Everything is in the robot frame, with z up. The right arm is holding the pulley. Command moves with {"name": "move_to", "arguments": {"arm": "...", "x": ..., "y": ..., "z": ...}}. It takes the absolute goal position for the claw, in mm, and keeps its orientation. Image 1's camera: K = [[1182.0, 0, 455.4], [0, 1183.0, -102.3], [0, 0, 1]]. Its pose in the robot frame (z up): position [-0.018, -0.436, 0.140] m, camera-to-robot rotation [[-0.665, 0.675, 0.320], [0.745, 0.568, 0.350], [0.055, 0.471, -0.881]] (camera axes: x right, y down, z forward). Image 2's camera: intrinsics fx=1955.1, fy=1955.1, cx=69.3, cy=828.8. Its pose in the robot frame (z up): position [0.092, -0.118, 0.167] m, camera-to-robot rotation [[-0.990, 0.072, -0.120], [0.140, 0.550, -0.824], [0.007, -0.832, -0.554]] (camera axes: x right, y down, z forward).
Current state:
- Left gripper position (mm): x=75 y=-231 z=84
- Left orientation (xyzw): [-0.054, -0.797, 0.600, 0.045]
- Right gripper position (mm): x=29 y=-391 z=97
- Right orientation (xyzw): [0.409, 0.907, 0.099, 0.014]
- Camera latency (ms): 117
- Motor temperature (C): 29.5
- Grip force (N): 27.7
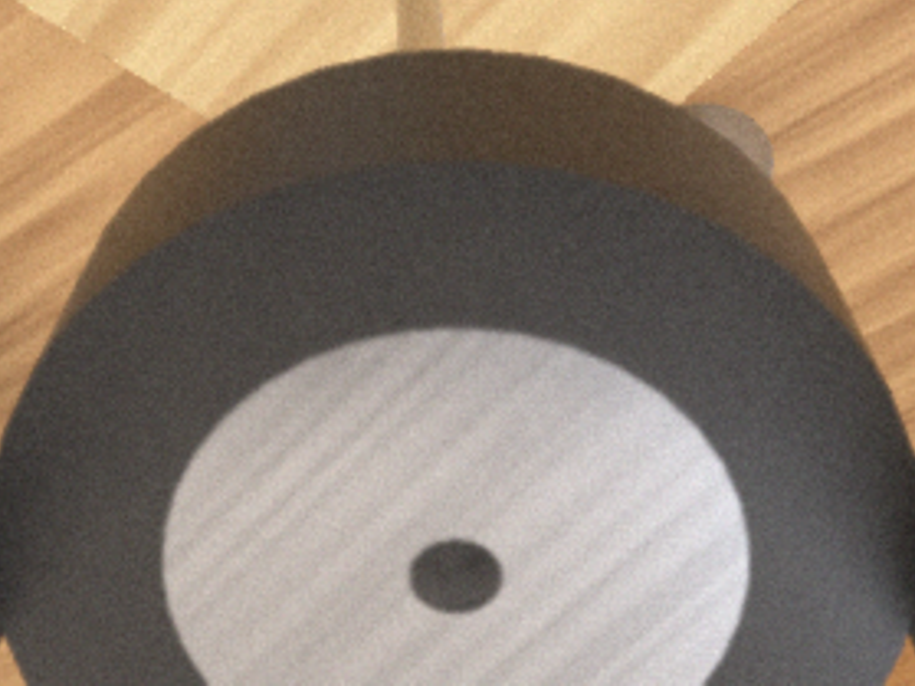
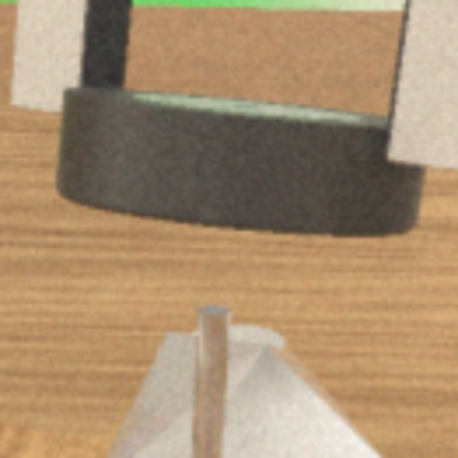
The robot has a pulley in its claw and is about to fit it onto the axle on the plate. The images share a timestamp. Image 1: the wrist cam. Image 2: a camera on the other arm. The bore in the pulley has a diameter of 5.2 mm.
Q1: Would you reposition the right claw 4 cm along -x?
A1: {"name": "move_to", "arguments": {"arm": "right", "x": -11, "y": -391, "z": 97}}
